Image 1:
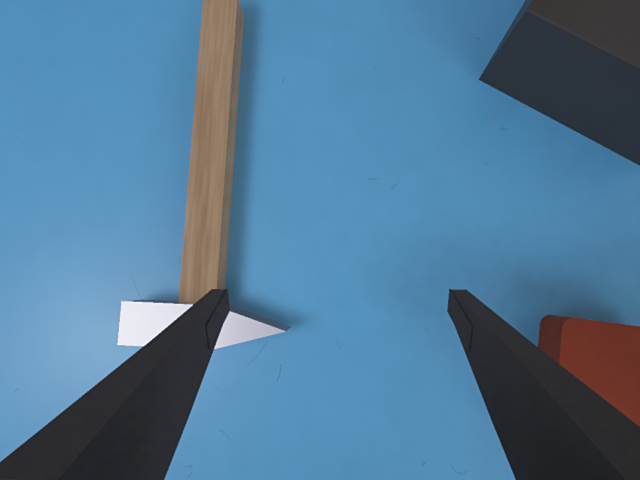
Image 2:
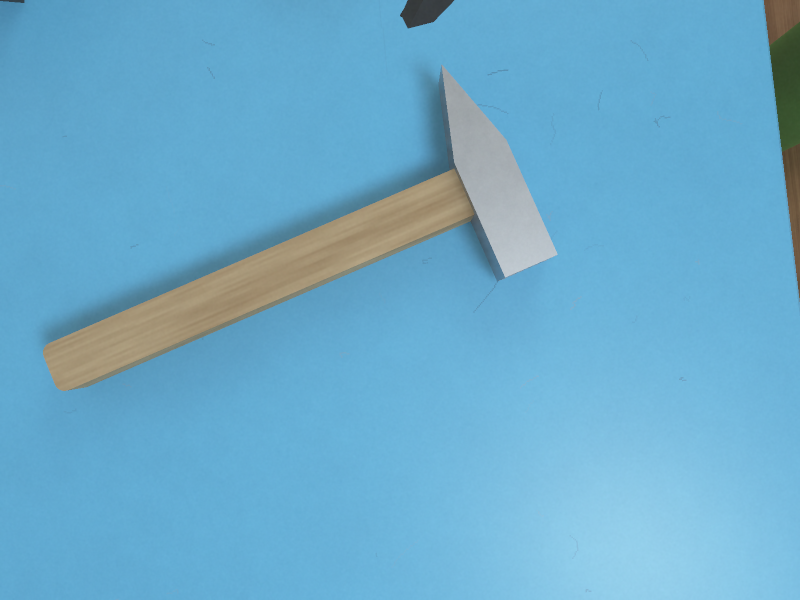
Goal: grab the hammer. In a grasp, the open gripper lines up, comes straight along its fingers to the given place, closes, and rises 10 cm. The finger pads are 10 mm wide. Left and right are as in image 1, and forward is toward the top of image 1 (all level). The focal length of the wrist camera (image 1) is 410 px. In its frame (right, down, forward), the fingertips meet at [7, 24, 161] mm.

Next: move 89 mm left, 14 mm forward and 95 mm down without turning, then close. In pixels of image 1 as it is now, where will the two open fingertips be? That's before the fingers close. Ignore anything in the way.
[131, 272] and [264, 271]

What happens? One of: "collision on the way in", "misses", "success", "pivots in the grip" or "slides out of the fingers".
misses
